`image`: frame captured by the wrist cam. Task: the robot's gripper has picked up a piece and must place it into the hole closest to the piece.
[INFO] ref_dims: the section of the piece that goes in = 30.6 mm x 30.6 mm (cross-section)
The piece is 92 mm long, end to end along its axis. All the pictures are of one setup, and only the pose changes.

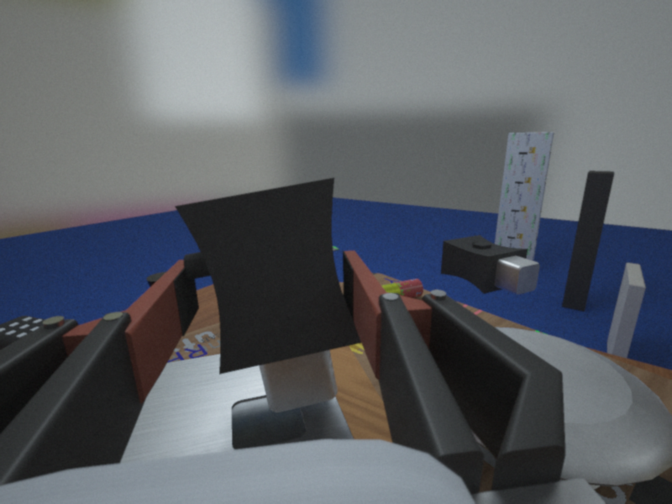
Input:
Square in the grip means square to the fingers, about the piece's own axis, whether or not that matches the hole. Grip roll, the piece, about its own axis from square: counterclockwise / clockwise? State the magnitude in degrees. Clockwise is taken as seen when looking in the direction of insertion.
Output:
1° clockwise
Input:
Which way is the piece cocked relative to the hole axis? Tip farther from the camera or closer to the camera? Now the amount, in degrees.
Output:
8° closer
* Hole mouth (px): [267, 417]

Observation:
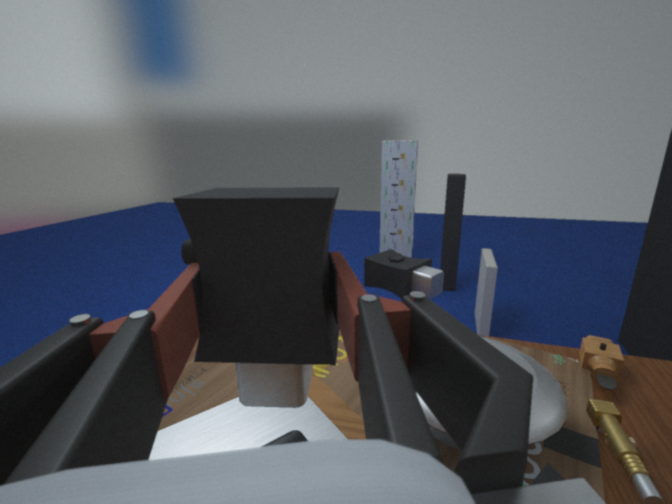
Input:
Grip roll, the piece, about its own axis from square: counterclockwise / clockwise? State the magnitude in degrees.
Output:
11° clockwise
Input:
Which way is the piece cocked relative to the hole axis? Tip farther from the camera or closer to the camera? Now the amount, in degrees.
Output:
2° closer
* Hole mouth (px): [285, 460]

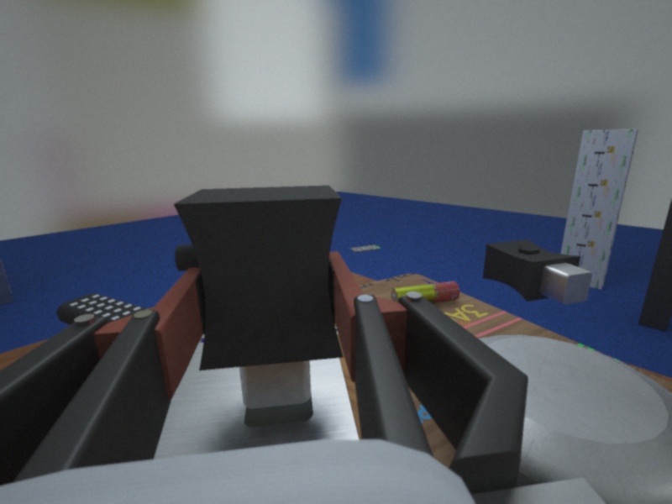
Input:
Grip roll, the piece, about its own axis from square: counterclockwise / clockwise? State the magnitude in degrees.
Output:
0°
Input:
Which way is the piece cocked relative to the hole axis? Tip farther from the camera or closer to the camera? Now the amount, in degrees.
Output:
0°
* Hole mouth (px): [279, 399]

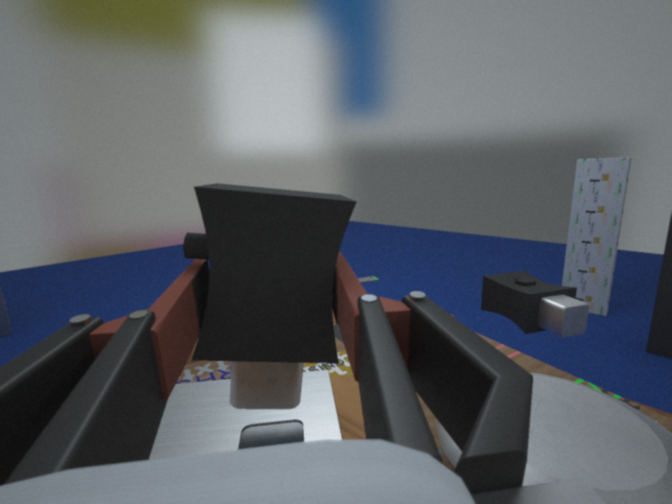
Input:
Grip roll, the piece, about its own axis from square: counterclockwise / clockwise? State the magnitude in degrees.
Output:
0°
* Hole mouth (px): [271, 443]

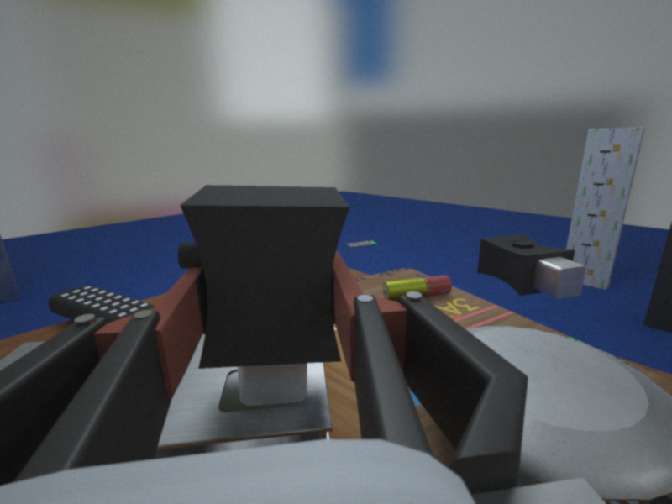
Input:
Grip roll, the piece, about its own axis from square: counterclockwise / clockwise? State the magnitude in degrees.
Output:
0°
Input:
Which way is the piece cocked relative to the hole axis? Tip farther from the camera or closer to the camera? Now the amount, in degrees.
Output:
3° farther
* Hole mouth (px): [256, 386]

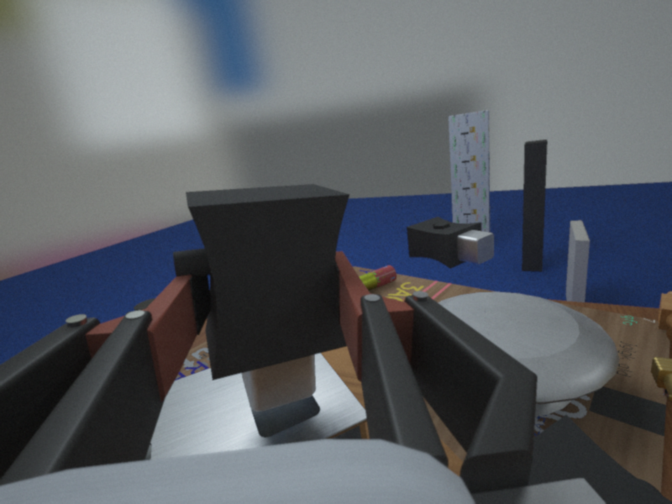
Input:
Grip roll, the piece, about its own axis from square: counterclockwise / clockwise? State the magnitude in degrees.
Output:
16° counterclockwise
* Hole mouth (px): [283, 405]

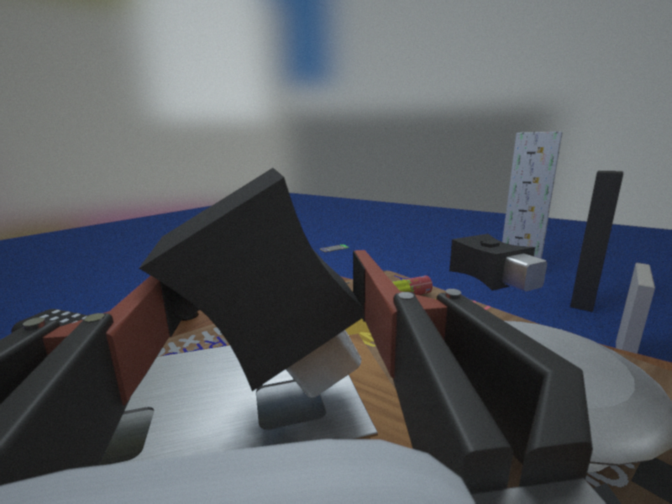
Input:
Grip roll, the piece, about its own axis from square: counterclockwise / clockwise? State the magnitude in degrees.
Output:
9° counterclockwise
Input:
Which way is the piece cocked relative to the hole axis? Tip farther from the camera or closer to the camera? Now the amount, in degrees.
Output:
6° farther
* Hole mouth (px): [289, 400]

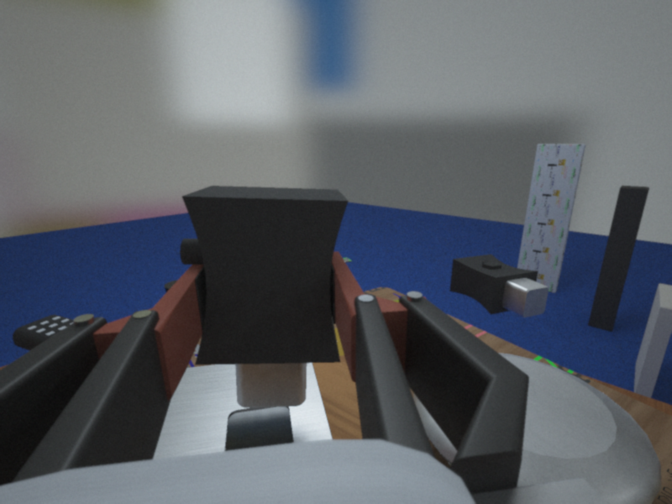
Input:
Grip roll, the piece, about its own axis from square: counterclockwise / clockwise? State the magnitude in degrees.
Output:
2° clockwise
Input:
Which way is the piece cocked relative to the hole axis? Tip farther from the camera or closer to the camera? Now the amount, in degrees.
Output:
1° closer
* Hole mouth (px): [259, 428]
